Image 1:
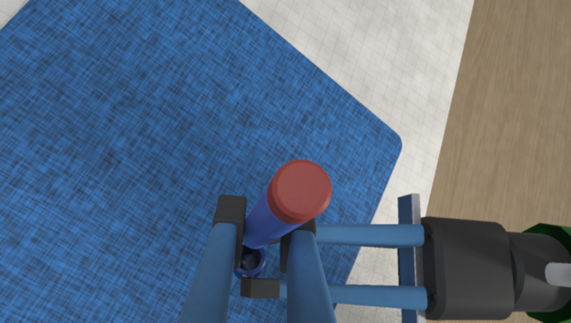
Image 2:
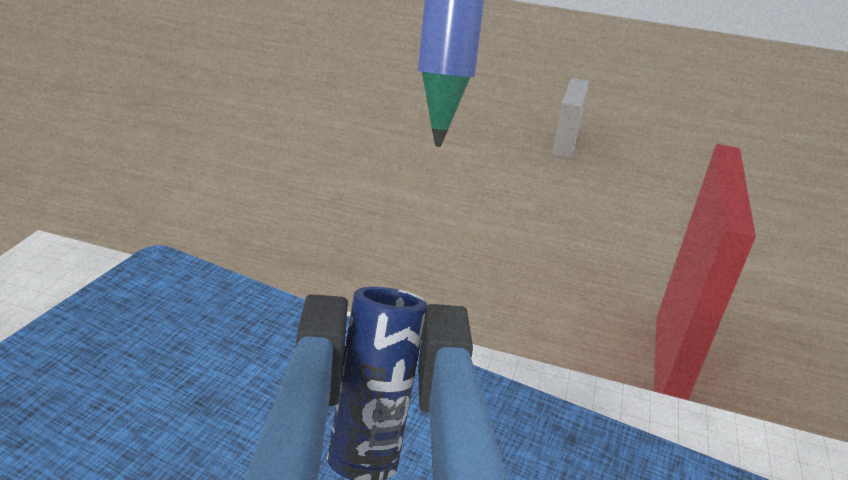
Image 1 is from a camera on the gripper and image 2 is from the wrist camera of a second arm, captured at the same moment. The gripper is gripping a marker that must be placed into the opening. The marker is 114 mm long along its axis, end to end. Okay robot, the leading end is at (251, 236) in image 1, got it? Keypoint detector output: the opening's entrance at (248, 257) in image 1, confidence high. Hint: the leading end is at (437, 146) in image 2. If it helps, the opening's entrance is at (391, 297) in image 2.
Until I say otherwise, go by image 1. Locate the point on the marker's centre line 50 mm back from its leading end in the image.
(265, 223)
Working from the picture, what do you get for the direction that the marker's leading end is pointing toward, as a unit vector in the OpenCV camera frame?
[-0.16, 0.25, 0.95]
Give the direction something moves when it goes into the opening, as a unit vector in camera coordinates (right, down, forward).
[-0.09, 0.32, 0.94]
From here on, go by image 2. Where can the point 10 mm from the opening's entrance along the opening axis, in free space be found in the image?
(398, 257)
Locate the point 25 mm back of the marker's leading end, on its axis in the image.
(450, 34)
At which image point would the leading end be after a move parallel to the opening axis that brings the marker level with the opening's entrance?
(410, 301)
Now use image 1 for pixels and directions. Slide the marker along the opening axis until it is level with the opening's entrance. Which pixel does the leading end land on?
(250, 248)
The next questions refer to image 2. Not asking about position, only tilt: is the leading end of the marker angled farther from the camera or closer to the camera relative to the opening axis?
farther
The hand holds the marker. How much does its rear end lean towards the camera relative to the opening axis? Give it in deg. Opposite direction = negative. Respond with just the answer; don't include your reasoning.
+5
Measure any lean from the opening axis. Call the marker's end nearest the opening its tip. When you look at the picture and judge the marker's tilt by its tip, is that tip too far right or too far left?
The tip is too far right.
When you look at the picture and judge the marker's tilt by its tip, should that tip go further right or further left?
The tip should go further left.
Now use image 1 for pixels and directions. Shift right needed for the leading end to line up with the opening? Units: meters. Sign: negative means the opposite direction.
-0.0007
